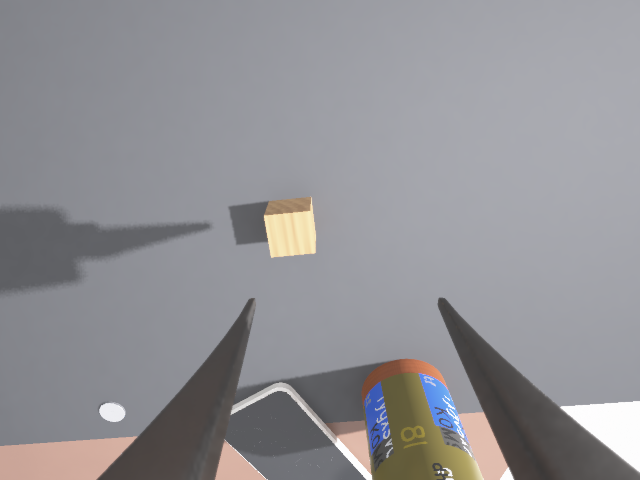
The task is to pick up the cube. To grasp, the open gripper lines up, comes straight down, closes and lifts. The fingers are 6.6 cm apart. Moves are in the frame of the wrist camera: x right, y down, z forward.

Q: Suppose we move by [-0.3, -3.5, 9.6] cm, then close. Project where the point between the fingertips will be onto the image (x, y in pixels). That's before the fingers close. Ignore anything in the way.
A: [330, 218]

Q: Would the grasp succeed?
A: No
